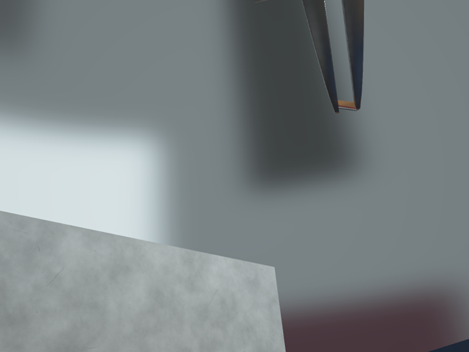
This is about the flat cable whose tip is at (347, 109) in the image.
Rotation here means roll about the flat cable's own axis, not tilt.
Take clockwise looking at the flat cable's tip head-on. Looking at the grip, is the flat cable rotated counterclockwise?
no
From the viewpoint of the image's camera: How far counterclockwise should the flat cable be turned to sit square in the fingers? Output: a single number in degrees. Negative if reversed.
17.9
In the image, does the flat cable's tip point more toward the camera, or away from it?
toward
